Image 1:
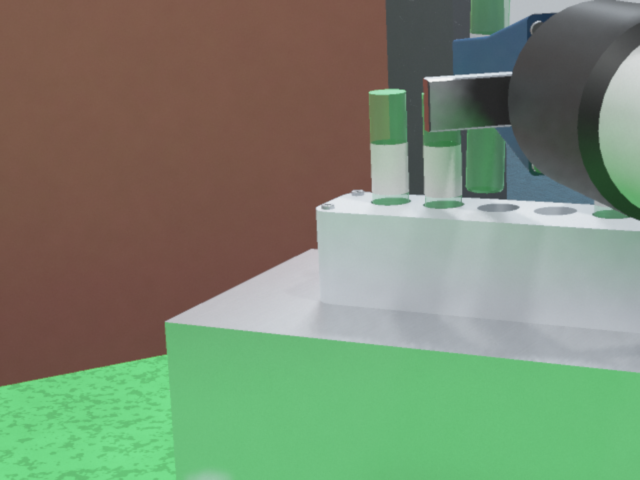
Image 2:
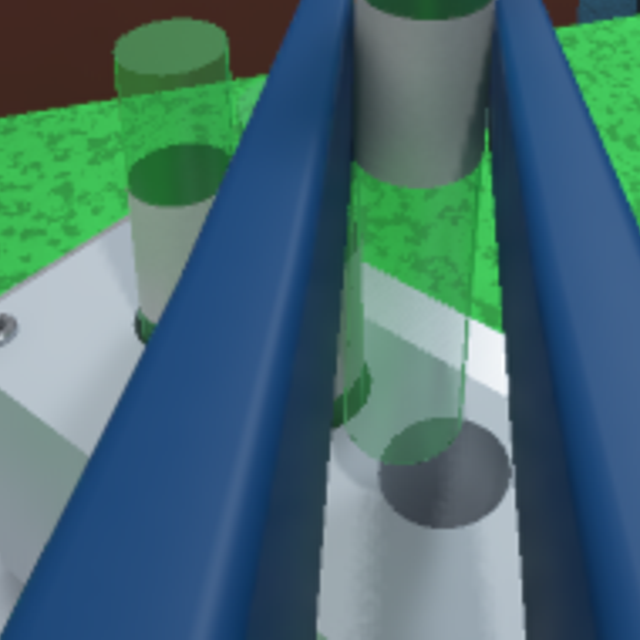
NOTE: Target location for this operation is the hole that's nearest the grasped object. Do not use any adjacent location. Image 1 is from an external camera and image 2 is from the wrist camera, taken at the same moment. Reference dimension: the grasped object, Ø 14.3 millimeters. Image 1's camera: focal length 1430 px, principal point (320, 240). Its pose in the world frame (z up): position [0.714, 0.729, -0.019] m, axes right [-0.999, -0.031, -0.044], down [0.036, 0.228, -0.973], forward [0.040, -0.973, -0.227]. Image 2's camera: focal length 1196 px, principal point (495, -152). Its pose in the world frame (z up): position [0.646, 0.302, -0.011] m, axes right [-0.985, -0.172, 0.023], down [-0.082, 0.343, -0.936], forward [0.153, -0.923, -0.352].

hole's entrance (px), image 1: (498, 207)
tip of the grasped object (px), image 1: (484, 189)
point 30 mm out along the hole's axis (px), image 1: (497, 129)
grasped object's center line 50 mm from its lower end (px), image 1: (488, 57)
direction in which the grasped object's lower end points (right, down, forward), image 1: [0.00, 0.97, 0.24]
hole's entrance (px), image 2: (444, 470)
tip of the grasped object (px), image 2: (403, 419)
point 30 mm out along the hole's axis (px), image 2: (447, 271)
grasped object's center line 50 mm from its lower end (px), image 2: (422, 62)
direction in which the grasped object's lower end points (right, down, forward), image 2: [-0.07, 0.93, 0.37]
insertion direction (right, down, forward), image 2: [-0.02, 0.94, 0.35]
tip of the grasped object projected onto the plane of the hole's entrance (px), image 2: (403, 464)
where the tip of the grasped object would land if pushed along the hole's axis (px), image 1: (484, 208)
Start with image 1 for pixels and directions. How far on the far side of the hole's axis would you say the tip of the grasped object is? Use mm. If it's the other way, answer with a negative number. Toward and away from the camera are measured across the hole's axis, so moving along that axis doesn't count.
-0.6
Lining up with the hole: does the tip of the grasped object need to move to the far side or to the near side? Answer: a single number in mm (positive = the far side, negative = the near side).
0.6
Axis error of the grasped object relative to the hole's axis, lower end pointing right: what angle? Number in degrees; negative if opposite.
-3
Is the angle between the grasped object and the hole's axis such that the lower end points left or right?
left
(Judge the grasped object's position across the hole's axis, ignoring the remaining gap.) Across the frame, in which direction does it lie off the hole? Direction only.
left
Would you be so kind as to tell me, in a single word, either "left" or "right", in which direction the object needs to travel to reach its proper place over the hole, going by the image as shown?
right
